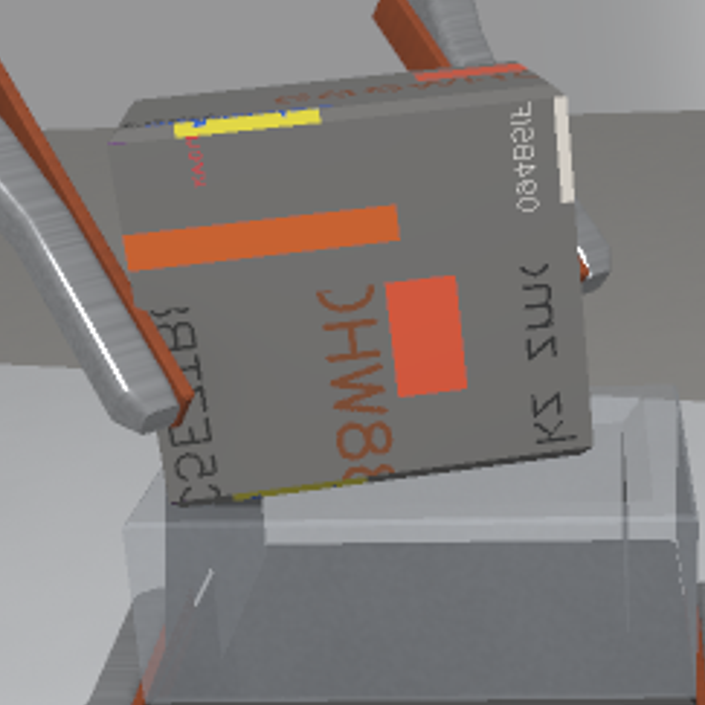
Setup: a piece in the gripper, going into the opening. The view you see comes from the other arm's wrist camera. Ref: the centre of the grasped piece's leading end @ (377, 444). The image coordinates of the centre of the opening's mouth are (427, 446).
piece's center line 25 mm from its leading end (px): (339, 146)
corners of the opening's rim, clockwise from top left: (253, 407), (622, 402), (627, 491), (204, 497)
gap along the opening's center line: 2 mm
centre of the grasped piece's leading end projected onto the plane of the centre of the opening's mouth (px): (378, 470)
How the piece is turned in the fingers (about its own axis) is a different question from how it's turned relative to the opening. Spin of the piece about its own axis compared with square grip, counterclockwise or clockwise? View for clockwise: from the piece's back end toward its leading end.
clockwise
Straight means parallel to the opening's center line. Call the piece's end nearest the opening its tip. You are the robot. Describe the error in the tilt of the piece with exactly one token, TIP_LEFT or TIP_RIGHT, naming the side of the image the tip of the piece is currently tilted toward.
TIP_RIGHT
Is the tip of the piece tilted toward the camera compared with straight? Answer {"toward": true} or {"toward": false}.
{"toward": true}
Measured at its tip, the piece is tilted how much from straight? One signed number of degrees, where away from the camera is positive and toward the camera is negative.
-2°
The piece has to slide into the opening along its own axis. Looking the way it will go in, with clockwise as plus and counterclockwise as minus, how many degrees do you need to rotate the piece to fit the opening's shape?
+11°
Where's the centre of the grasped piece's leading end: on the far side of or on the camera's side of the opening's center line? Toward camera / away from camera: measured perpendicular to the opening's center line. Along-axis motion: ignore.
camera's side
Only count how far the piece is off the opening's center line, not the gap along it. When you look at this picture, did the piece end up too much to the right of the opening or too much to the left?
left
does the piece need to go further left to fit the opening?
no
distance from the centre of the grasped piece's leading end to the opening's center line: 7 mm
